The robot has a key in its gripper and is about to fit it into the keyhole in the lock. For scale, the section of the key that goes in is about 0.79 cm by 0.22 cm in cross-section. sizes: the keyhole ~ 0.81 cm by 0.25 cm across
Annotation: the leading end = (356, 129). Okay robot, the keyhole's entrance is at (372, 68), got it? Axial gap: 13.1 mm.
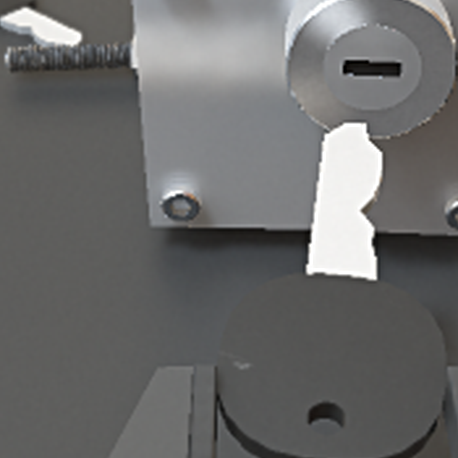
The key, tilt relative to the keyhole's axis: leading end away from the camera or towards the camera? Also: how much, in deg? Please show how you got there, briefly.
If it were straight, the key would be seen about 32° from end-on
It's seen about 41° from end-on
Its rear end leans 41 - 32 = 9° away from the camera, so its leading end points towards the camera
Final answer: Towards, 9°
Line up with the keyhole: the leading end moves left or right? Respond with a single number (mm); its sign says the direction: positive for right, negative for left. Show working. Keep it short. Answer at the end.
Leading end at (356, 129), keyhole at (372, 68)
Gap along the axis ≈ 13.1 mm
Pushed straight in, it lands at (351, 81)
Its miss has a component of 21.8 px left
Scale that way ≈ 7.12 px/mm
Offset = 21.8 / 7.12 = 3.1 mm
Final answer: +3.1
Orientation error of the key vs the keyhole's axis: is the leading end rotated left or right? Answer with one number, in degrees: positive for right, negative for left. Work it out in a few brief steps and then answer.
Leading end at (356, 129)
30 mm back along its center line: (338, 306)
If it were straight, that would be at (367, 277)
The difference has a component of 32.6 px left
At about 9.09 px/mm, that's 32.6 / 9.09 = 3.6 mm
Its rear end leans asin(3.6 / 30) = 7° that way, so its leading end points right
Final answer: +7
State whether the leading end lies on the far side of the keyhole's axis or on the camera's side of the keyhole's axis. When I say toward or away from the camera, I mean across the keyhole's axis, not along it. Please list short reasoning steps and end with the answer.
Leading end at (356, 129), keyhole at (372, 68)
Gap along the axis ≈ 13.1 mm
Pushed straight in, it lands at (351, 81)
Its miss has a component of 10.6 px away from the camera
Scale that way ≈ 6.11 px/mm
Offset = 10.6 / 6.11 = 1.7 mm
Final answer: Far side
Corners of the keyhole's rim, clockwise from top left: (343, 59), (402, 62), (400, 77), (342, 74)
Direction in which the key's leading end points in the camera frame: [0.13, -0.86, 0.50]
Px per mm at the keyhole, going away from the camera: 6.1
